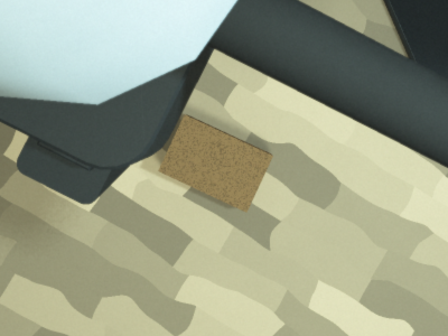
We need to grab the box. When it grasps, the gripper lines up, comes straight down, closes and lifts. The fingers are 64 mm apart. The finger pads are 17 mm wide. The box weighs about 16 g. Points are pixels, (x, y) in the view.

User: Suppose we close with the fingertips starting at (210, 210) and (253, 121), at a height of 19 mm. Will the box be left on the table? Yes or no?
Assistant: No
